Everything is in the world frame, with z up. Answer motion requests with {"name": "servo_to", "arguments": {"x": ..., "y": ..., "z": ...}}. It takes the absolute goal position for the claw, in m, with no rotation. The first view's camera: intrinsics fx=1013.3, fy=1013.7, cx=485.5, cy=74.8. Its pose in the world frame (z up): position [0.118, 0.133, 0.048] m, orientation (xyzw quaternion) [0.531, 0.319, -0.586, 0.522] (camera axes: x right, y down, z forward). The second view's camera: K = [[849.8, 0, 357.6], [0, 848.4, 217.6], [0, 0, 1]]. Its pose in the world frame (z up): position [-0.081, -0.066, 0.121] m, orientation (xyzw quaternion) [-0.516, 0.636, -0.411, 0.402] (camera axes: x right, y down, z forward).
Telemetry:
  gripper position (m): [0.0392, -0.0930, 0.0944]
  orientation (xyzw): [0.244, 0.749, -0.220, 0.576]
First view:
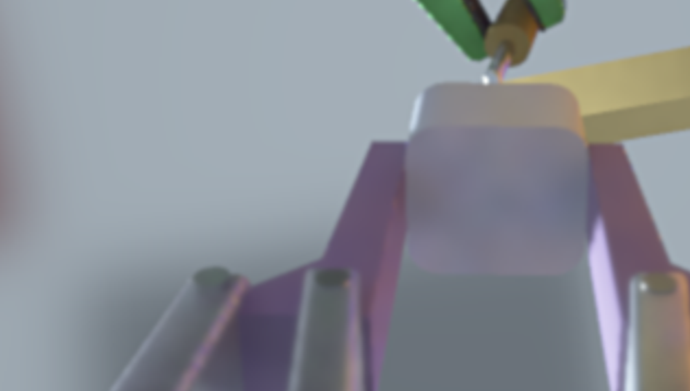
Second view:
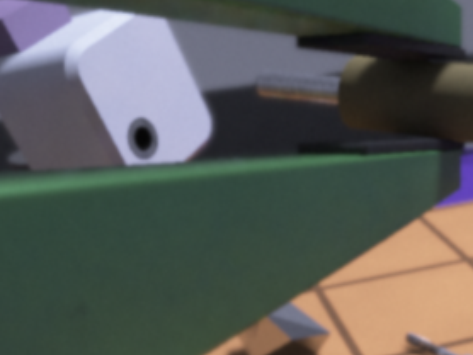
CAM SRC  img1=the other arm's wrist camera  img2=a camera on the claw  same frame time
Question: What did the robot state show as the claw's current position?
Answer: [0.0392, -0.0930, 0.0944]

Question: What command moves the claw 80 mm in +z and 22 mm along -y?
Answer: {"name": "servo_to", "arguments": {"x": 0.0392, "y": -0.1150, "z": 0.1744}}

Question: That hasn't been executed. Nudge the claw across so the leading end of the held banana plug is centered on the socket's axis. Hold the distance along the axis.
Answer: {"name": "servo_to", "arguments": {"x": 0.0381, "y": -0.0933, "z": 0.0880}}

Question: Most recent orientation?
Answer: [0.244, 0.749, -0.220, 0.576]
